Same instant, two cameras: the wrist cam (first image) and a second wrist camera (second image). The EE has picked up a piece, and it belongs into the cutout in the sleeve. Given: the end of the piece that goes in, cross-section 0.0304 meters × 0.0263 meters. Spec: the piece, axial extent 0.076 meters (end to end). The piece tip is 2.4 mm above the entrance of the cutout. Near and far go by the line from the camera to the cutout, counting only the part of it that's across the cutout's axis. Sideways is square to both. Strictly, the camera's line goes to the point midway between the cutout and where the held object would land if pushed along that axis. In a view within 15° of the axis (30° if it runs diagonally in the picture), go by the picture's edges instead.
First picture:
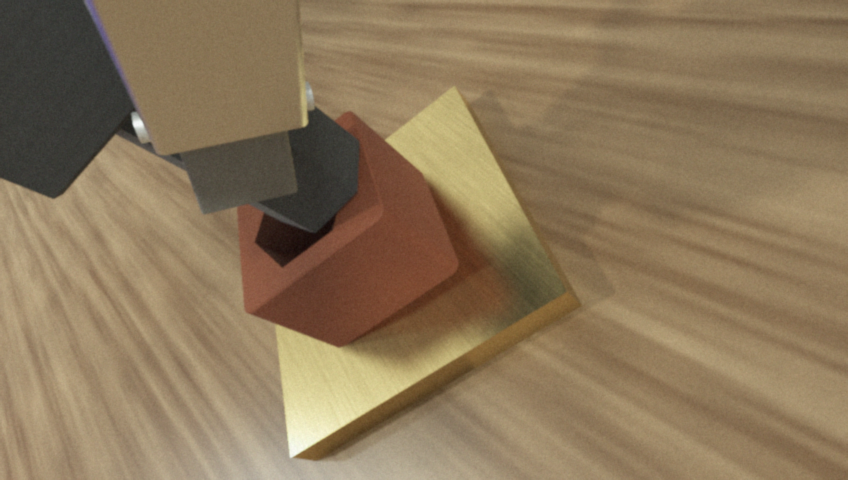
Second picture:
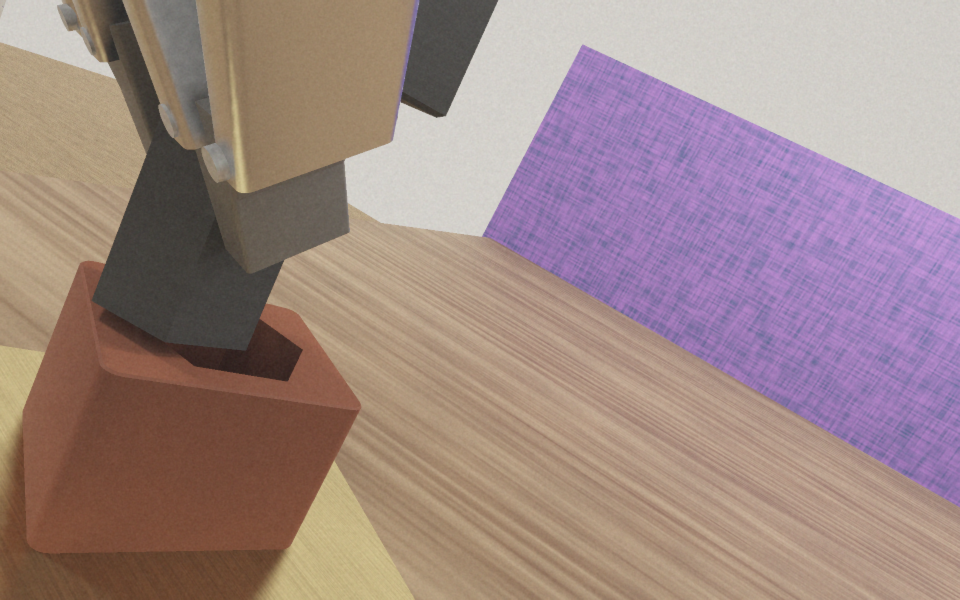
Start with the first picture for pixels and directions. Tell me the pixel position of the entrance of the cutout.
(299, 207)
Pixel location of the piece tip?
(319, 181)
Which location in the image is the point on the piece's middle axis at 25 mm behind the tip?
(243, 132)
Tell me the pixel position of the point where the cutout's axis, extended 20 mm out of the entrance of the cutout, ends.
(239, 170)
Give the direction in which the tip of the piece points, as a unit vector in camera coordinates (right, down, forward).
[0.54, 0.38, 0.75]
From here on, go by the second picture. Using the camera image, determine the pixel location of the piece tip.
(177, 313)
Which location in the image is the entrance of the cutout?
(223, 333)
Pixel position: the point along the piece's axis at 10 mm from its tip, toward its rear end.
(197, 265)
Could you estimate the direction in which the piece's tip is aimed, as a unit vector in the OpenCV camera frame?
[-0.43, 0.89, 0.16]
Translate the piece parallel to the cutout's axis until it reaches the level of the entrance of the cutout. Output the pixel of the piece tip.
(173, 323)
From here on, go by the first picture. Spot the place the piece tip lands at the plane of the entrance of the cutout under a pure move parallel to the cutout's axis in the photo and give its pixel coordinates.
(325, 186)
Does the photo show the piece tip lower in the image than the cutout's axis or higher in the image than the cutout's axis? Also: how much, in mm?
8.5 mm higher
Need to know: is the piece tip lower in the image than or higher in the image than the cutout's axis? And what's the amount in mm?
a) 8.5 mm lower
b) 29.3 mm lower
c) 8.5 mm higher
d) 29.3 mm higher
c
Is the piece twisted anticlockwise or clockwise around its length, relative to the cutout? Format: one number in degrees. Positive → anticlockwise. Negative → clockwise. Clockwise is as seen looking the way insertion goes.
10.6
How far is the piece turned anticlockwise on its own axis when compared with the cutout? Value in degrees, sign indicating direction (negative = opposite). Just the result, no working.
10.6
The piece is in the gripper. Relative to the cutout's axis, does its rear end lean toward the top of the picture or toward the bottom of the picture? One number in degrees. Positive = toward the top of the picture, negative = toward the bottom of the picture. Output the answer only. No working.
-1.4
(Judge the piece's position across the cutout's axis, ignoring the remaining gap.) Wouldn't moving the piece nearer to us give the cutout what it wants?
No
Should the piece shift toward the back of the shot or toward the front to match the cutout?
Toward the back
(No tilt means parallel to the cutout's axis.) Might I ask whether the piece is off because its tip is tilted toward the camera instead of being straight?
No
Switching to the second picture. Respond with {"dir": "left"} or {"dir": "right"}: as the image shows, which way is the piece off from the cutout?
{"dir": "left"}
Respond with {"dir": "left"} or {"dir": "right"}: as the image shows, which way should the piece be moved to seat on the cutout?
{"dir": "right"}
